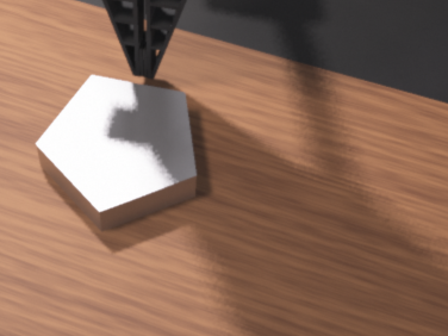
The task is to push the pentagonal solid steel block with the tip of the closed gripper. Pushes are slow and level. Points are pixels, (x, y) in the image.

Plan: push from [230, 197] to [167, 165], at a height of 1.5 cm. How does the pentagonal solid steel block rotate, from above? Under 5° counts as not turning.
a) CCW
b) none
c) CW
b
